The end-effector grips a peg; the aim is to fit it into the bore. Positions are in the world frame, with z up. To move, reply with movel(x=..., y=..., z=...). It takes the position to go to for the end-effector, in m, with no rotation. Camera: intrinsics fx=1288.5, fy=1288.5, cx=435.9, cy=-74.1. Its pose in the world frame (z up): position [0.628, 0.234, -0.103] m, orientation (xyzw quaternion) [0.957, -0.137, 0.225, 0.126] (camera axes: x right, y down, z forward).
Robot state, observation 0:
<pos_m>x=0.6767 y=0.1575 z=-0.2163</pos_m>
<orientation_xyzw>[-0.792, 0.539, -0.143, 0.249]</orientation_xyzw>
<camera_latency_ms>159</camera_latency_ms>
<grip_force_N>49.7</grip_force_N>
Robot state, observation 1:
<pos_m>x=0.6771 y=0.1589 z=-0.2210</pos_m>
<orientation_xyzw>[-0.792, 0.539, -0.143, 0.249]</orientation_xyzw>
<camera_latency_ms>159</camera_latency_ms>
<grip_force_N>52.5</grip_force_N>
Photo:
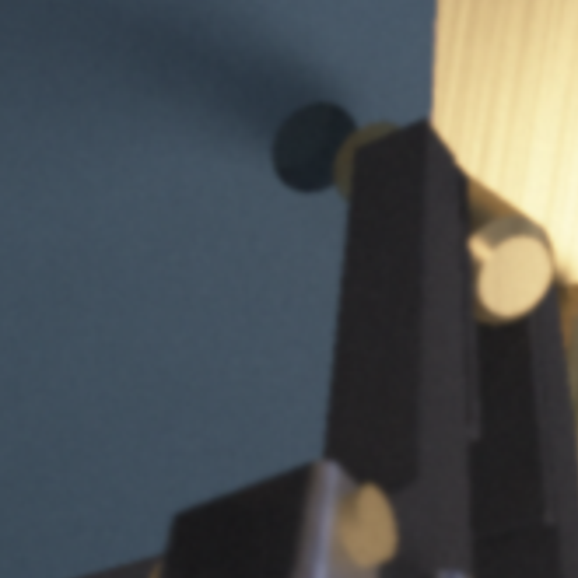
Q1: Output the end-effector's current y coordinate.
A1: 0.1589 m
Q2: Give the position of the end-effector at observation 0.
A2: x=0.6767 y=0.1575 z=-0.2163
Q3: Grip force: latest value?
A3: 52.5 N
